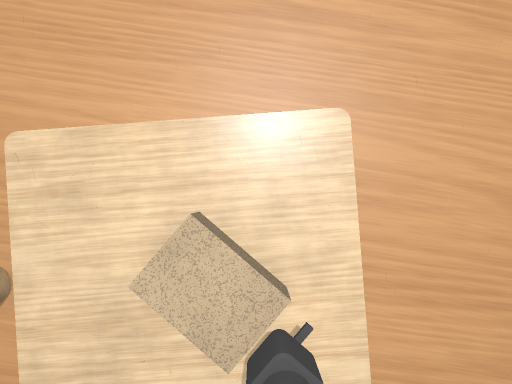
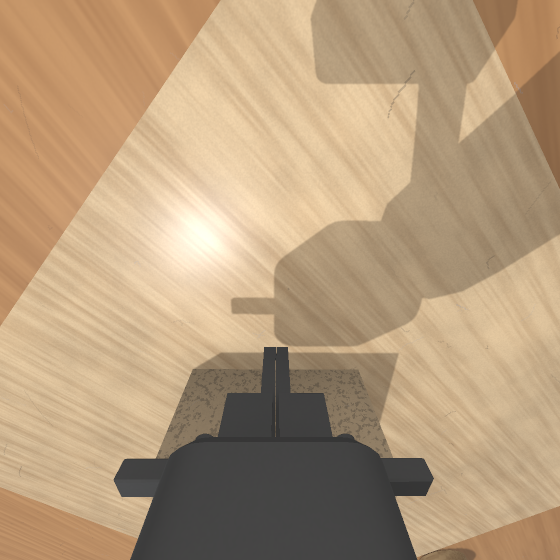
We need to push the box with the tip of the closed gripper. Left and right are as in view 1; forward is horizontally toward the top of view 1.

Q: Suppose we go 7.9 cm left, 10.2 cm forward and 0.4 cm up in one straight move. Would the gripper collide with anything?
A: Yes
